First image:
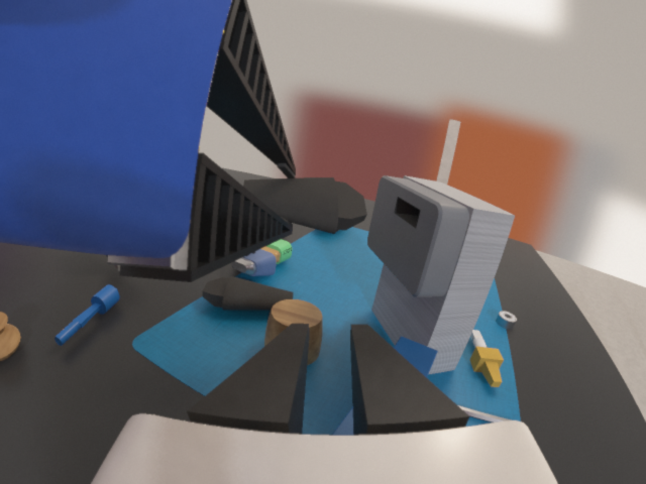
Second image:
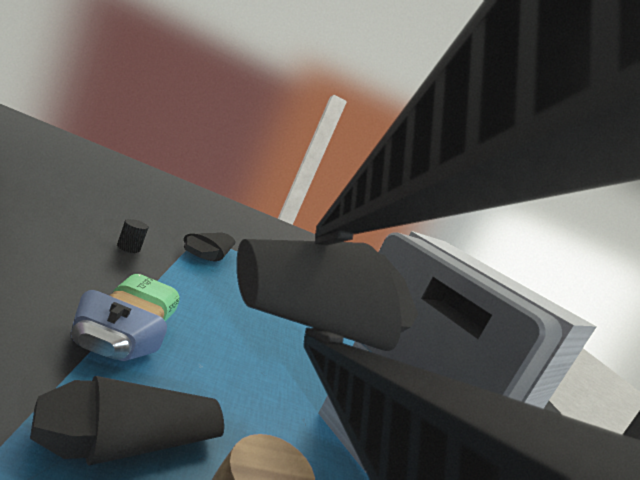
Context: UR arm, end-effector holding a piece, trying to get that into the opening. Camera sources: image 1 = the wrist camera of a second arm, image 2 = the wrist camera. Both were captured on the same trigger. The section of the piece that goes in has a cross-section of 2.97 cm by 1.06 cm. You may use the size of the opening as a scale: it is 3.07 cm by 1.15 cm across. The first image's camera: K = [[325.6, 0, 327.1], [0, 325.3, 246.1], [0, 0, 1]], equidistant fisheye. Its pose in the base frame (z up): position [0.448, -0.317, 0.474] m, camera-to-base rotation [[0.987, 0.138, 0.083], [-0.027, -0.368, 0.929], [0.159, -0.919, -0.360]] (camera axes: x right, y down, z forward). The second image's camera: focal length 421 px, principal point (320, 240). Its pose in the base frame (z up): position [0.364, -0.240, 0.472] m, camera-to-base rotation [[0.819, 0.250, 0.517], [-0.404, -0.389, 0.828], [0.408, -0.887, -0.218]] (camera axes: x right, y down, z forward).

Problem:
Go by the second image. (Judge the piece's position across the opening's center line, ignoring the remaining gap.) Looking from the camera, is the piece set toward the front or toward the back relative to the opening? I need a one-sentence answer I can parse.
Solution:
It is set toward the back.
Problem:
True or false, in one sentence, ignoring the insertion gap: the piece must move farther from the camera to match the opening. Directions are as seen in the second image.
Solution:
False, it must not move farther from the camera.
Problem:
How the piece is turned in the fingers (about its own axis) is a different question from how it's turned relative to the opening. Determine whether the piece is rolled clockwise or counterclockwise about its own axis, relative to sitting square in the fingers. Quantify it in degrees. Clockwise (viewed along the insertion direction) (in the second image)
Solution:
Counterclockwise, 31°
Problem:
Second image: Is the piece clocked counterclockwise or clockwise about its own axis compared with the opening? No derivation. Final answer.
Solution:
Clockwise
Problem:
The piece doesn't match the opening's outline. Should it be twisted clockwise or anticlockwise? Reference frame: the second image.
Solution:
anticlockwise
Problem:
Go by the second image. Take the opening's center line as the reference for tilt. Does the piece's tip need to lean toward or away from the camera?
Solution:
It needs to lean away from the camera.
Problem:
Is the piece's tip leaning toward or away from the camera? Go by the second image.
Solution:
It's leaning toward the camera.
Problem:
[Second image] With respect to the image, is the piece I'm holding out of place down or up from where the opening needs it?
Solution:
up
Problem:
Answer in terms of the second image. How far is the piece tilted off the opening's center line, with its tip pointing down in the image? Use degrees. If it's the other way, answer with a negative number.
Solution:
2
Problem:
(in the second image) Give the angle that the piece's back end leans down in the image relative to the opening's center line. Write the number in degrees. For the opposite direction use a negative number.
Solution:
-2
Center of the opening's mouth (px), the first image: (406, 211)
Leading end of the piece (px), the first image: (364, 208)
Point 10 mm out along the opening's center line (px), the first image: (392, 210)
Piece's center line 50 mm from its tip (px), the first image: (281, 198)
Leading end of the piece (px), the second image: (405, 299)
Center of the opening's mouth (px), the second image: (454, 306)
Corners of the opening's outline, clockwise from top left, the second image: (432, 276), (492, 315), (478, 339), (420, 298)
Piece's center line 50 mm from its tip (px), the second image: (308, 282)
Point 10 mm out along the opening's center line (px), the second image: (442, 305)
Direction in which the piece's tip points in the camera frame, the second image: [0.74, 0.20, 0.64]
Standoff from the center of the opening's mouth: 26 mm
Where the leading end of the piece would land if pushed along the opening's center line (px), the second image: (439, 302)
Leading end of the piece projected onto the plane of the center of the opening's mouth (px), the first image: (400, 212)
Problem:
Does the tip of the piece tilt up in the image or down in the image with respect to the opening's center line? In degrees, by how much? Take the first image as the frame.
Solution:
Down, 2°
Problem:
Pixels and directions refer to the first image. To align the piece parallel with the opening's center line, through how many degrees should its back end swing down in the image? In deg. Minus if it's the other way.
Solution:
2
